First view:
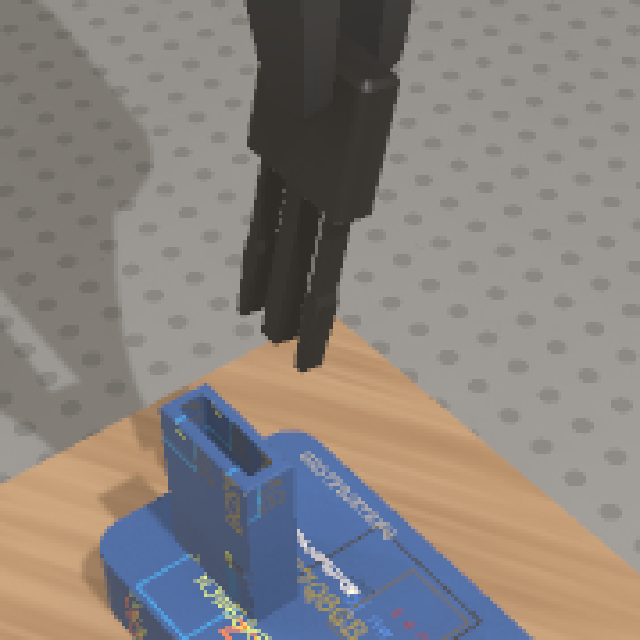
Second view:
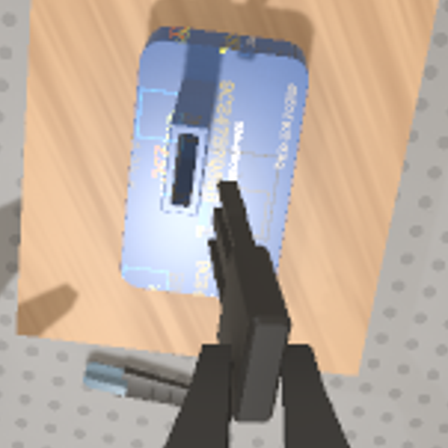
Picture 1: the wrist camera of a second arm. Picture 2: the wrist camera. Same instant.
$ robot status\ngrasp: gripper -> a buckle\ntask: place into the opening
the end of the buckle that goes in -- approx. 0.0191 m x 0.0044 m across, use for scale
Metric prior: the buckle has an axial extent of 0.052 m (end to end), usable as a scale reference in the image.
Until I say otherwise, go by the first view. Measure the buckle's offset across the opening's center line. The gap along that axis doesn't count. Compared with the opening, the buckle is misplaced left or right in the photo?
Right
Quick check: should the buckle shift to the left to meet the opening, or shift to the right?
It should shift to the left.
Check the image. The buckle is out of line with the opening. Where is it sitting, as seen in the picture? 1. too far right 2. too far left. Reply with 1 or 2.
1
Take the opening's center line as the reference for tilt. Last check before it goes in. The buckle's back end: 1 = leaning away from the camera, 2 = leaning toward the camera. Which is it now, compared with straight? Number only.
1
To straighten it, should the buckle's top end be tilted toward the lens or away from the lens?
Toward the lens, 3 degrees.
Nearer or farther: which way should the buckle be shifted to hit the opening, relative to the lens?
Nearer
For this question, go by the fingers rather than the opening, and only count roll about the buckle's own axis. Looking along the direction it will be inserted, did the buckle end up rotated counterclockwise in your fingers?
No
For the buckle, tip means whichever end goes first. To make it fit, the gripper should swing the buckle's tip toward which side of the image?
Right
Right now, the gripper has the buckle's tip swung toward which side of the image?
Left
